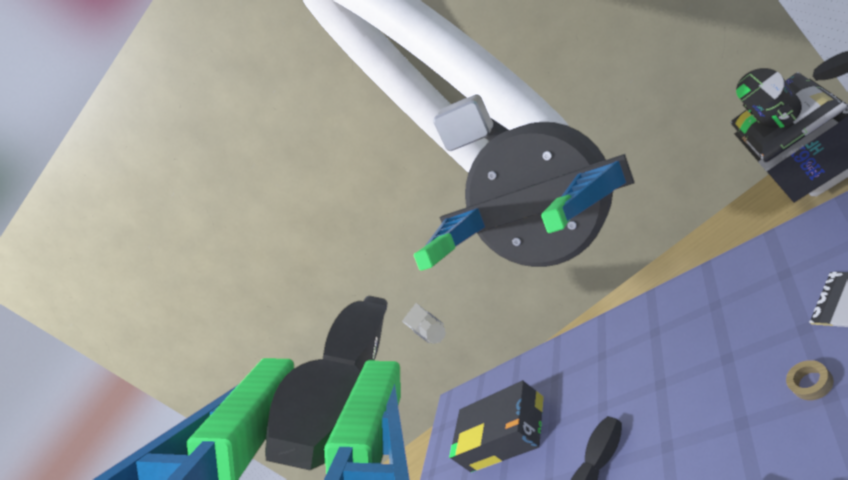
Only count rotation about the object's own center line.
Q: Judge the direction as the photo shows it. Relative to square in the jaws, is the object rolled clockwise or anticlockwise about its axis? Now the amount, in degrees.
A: Clockwise, 11°
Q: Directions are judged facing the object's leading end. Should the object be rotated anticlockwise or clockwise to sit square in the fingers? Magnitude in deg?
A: Clockwise, 11°
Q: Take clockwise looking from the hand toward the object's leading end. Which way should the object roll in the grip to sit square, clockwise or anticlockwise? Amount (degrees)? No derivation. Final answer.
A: Anticlockwise, 11°
